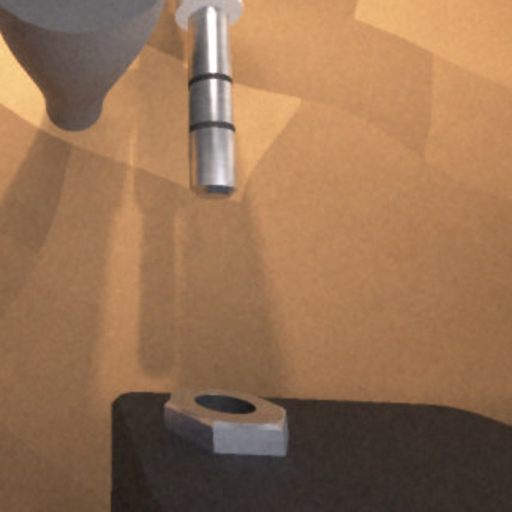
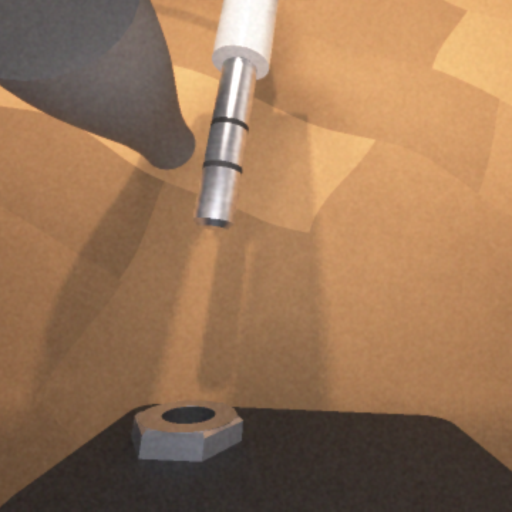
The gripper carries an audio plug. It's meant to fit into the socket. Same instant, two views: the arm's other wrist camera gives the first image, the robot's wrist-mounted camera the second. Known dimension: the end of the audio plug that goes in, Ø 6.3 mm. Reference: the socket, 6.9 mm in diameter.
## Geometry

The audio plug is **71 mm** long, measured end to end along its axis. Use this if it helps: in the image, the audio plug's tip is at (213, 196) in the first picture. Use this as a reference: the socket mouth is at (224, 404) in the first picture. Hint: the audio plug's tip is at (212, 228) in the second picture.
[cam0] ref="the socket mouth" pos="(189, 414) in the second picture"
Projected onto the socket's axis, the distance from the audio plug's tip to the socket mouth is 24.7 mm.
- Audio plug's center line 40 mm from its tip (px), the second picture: (248, 20)
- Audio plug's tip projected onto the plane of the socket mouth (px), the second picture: (190, 417)
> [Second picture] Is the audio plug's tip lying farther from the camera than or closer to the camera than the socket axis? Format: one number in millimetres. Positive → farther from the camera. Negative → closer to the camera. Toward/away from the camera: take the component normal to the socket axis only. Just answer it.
-1
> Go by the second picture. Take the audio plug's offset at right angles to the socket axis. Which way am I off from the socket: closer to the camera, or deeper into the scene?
Closer to the camera.
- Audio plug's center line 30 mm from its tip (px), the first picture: (207, 14)
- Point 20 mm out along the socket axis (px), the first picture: (210, 231)
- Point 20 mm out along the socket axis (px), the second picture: (207, 259)
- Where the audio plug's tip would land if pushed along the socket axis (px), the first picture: (231, 406)
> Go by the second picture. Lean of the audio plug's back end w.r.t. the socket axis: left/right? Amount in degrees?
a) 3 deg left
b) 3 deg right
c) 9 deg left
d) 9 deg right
b
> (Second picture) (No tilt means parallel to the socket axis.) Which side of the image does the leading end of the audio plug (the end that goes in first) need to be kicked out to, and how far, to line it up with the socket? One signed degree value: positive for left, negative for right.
-3°
